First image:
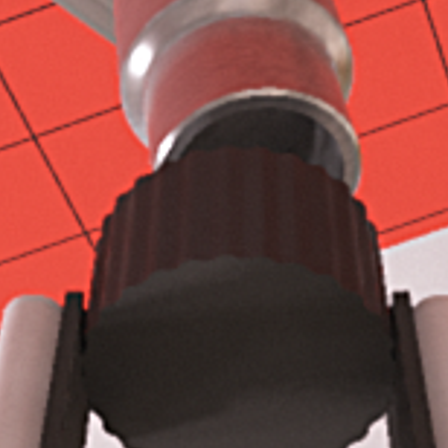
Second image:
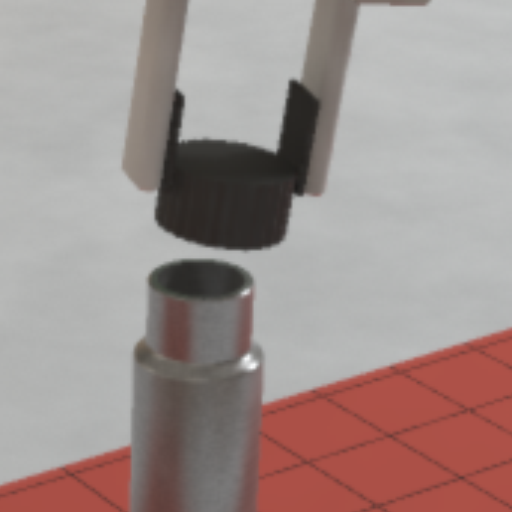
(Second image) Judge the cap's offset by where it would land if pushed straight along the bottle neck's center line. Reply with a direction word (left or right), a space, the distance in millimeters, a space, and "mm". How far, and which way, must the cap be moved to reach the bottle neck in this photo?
left 3.4 mm
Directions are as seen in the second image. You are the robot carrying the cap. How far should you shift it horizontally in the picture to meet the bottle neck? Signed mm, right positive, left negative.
-3.4 mm
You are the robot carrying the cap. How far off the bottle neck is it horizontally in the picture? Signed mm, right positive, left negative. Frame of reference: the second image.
+3.4 mm
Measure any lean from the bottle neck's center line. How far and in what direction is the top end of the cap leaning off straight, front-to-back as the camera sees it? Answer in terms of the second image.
2° away from the camera
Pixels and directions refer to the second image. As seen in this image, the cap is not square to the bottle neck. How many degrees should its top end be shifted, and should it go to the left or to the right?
7 degrees, to the left
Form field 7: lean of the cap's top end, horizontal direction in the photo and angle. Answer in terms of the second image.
Right, 7°
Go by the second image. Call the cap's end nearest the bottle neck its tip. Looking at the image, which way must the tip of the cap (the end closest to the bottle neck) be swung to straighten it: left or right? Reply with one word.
right
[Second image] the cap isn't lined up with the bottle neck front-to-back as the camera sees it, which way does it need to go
forward, toward the camera
